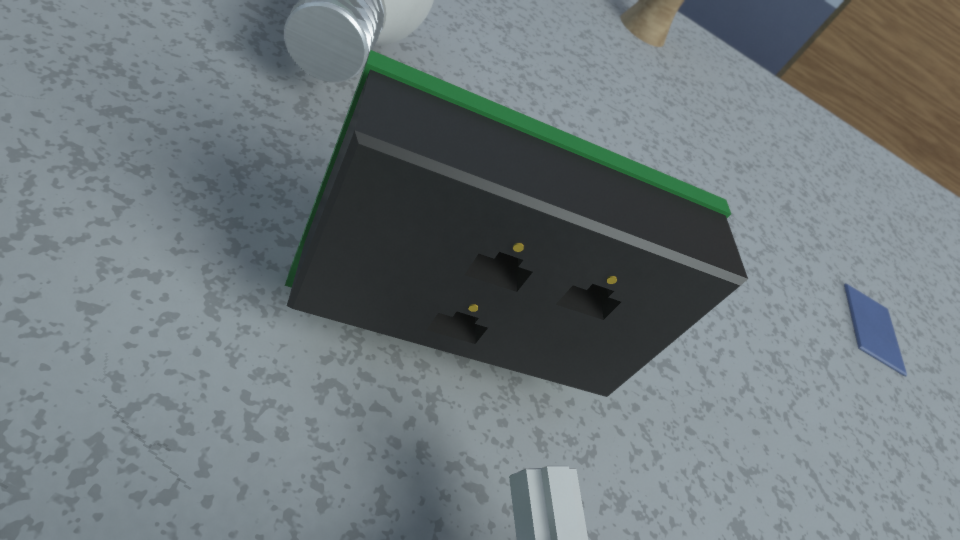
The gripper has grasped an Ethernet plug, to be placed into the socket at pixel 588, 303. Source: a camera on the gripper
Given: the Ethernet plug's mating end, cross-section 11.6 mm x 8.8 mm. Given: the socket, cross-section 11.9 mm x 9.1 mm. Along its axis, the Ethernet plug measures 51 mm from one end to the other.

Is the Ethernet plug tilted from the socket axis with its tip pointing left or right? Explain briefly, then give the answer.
Tip at (542, 471)
10 mm back along its center line: (550, 525)
If it were straight, that would be at (545, 522)
The difference has a component of 4.3 px right
At about 5.33 px/mm, that's 4.3 / 5.33 = 0.8 mm
Its back end leans asin(0.8 / 10) = 5° that way, so its tip points left
So: left
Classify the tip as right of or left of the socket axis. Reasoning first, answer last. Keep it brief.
Tip at (542, 471), socket at (588, 303)
Gap along the axis ≈ 29.1 mm
Pushed straight in, it lands at (536, 349)
Its miss has a component of 56.0 px left
Scale that way ≈ 4.62 px/mm
Offset = 56.0 / 4.62 = 12.1 mm
So: left
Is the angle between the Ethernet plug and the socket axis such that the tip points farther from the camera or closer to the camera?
closer
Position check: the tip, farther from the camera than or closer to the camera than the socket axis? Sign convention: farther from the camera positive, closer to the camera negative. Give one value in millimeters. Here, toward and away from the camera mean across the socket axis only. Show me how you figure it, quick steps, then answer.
Tip at (542, 471), socket at (588, 303)
Gap along the axis ≈ 29.1 mm
Pushed straight in, it lands at (536, 349)
Its miss has a component of 42.4 px farther from the camera
Scale that way ≈ 2.77 px/mm
Offset = 42.4 / 2.77 = 15.3 mm
So: 15.3
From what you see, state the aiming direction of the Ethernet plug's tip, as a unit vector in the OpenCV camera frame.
[-0.10, -0.88, 0.46]
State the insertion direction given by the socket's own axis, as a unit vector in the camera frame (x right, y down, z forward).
[0.02, -0.74, 0.67]
